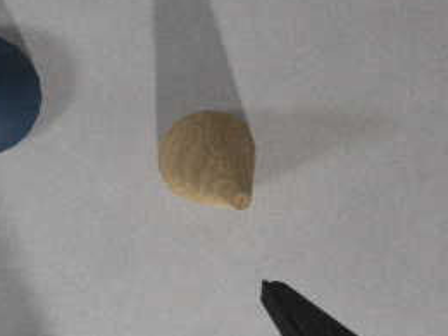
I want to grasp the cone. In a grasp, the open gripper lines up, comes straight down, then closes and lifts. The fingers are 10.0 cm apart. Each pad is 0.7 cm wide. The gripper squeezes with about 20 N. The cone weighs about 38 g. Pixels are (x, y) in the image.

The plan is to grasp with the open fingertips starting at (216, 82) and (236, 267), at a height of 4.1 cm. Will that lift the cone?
Yes.
